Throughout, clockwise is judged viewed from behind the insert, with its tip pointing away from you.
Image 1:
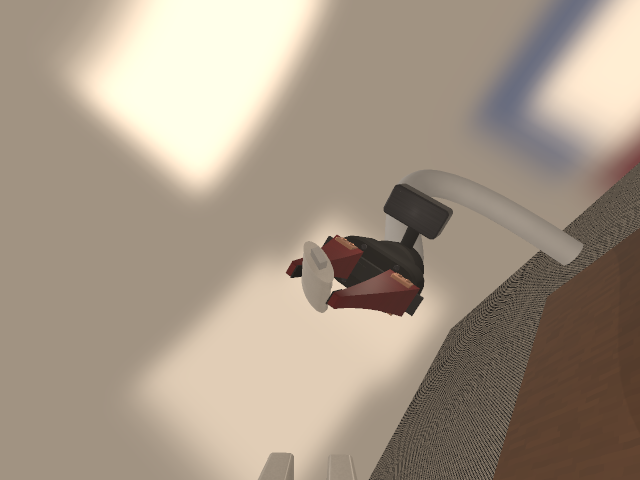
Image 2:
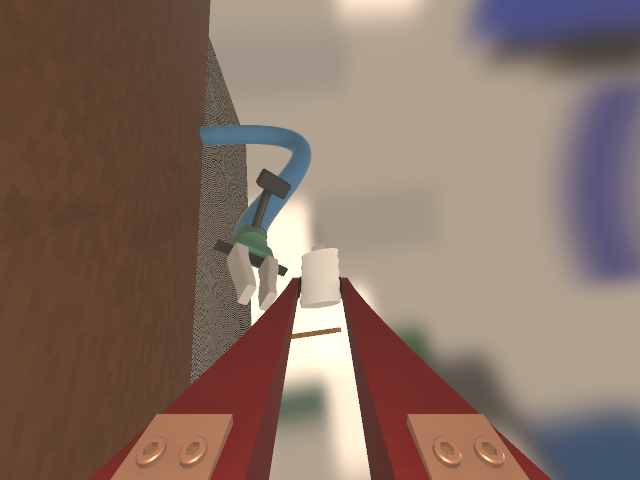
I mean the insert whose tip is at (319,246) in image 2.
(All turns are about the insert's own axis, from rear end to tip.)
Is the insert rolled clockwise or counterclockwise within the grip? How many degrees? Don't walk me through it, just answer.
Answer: Counterclockwise, 24.9°
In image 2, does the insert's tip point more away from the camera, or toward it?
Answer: Away
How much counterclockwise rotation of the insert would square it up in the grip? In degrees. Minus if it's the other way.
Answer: -24.9
